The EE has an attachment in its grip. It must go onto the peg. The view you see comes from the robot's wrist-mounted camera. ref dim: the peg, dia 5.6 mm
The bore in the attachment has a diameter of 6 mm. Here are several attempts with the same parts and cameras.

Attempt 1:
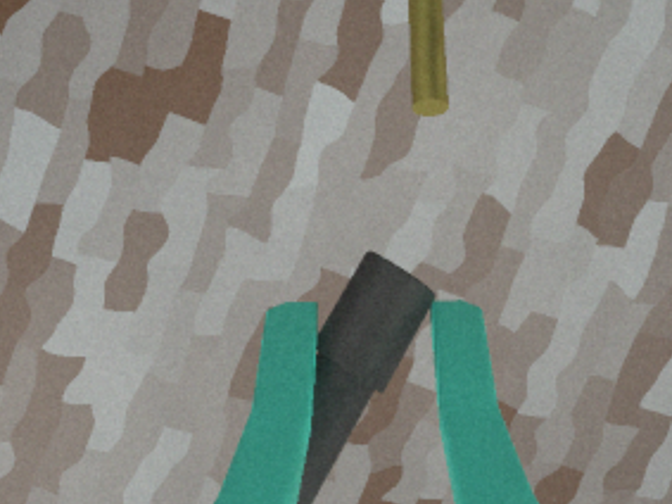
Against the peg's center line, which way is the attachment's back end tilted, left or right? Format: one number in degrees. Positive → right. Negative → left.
-33

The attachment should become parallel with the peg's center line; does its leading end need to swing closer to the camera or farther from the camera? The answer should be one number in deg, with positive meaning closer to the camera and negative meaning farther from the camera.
-13

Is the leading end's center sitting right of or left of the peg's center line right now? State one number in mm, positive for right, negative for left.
-4.7

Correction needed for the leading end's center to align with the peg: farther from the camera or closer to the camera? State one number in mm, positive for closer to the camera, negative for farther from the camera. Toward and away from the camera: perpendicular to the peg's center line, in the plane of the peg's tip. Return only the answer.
-9.4
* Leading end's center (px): (402, 272)
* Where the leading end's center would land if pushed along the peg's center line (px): (397, 77)

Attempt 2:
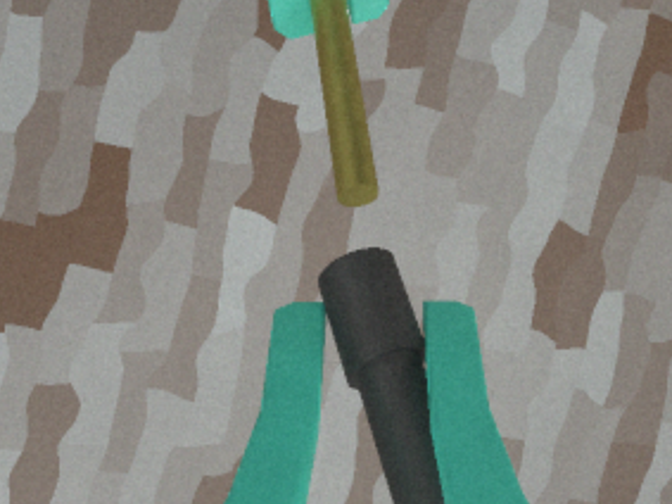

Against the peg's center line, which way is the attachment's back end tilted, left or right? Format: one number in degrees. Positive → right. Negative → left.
10

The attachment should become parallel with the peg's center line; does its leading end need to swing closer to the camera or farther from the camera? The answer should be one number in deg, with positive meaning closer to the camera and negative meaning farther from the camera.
-1

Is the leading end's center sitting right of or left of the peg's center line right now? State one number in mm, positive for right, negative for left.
-1.7

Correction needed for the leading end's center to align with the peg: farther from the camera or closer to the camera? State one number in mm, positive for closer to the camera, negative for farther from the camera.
4.5
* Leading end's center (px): (355, 268)
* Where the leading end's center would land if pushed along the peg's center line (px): (347, 215)

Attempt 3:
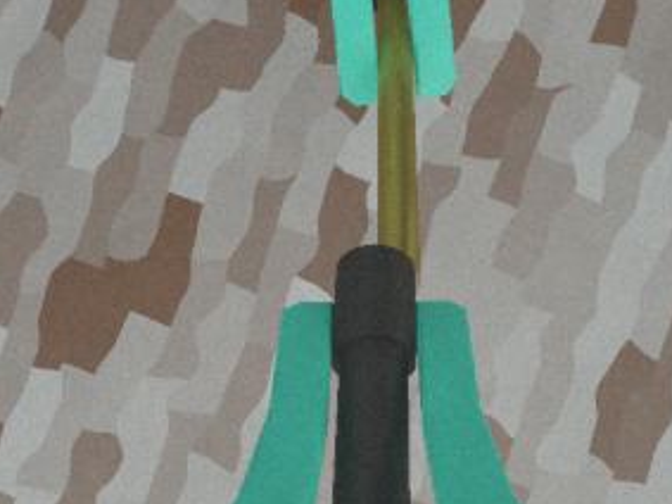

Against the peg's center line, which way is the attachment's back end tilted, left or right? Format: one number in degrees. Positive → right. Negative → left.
-1

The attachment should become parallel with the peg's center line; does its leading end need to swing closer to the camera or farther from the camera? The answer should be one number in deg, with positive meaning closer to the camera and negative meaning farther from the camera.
7

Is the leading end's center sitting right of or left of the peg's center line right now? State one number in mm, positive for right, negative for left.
-3.1

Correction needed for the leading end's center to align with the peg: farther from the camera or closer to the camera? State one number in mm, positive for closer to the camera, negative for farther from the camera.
-0.9
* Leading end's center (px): (375, 269)
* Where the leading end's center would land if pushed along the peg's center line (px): (375, 264)

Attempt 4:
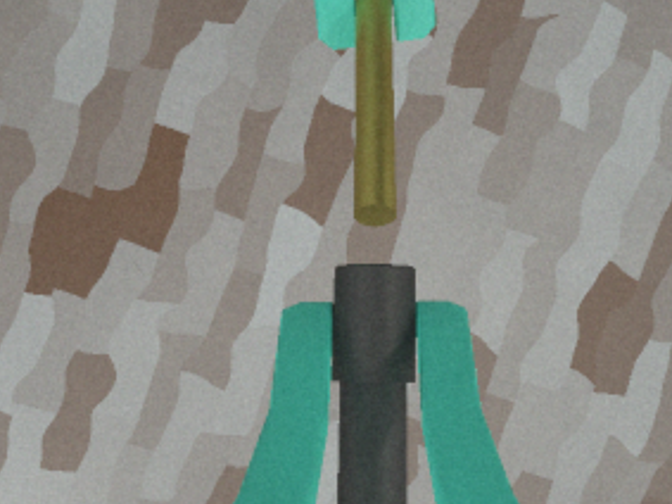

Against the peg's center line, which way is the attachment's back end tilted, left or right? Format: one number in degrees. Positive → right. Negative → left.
-1

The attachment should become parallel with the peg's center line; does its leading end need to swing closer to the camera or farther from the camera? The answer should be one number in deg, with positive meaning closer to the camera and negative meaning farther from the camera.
-23

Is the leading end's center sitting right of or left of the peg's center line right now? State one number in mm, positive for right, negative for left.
-0.1

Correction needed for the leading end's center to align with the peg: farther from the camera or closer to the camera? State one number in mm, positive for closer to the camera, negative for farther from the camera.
1.5
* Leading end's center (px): (375, 266)
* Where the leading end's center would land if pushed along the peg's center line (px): (374, 221)
